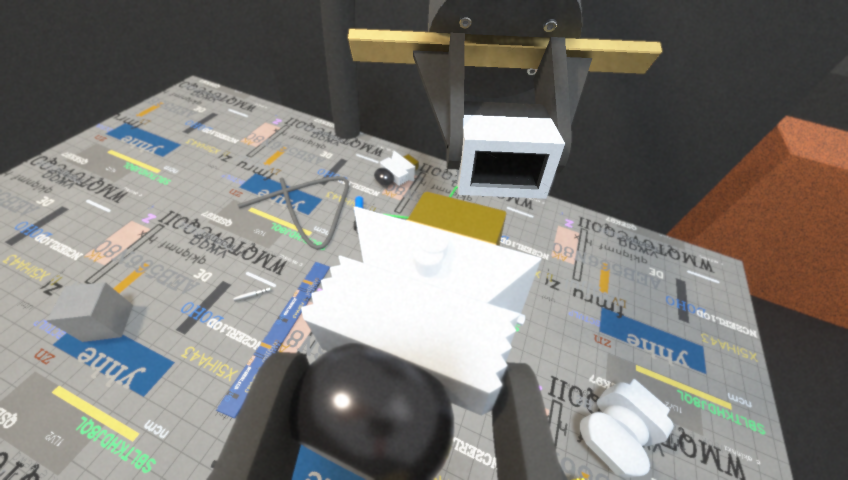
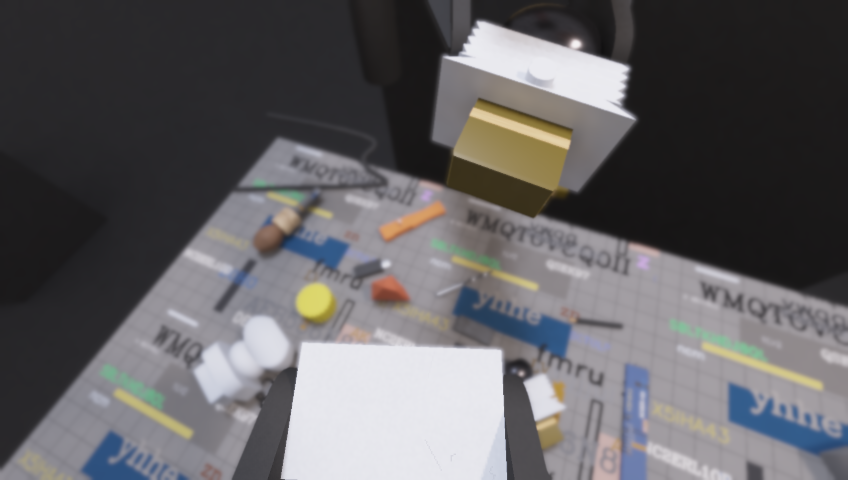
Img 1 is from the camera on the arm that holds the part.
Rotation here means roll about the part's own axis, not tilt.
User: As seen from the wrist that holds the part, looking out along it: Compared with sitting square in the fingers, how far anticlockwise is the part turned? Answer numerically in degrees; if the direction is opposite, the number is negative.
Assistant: 3
